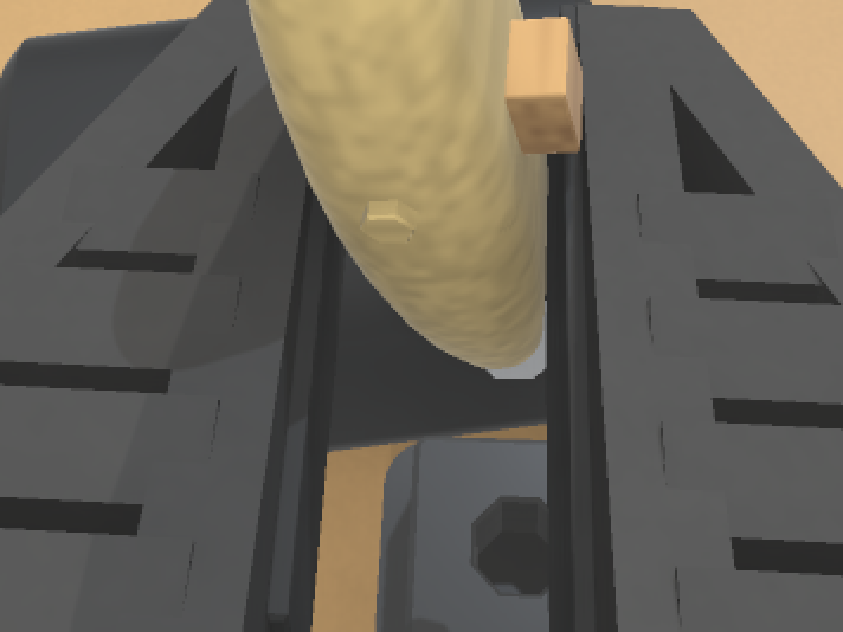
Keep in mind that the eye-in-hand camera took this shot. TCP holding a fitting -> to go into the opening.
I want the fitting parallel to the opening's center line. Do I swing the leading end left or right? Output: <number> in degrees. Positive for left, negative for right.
11.0
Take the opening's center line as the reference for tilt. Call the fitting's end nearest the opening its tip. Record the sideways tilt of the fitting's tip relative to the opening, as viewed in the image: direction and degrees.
Right, 11.0°
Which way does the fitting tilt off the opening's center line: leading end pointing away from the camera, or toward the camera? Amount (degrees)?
Toward, 0.7°
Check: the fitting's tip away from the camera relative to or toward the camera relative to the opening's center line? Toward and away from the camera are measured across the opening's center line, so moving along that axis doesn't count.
Away
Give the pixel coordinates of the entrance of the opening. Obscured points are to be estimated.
(519, 545)
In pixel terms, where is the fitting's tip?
(520, 347)
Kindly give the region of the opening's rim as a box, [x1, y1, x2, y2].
[475, 500, 565, 592]
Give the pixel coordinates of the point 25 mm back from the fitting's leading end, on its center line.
(389, 14)
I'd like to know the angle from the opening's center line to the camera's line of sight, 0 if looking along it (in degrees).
18.4°
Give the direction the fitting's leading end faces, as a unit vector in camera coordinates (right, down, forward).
[0.24, 0.66, 0.71]
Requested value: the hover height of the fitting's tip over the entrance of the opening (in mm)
15.2 mm
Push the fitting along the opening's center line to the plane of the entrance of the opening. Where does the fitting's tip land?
(517, 470)
